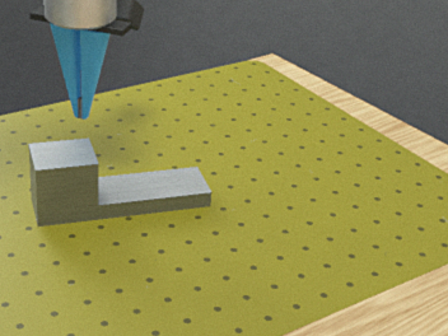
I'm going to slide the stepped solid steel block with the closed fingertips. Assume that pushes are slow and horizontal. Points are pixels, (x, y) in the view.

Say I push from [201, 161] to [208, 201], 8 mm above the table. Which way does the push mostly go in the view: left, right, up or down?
down

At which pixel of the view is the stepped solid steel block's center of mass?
[93, 185]

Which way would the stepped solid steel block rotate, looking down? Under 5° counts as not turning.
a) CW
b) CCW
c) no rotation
a
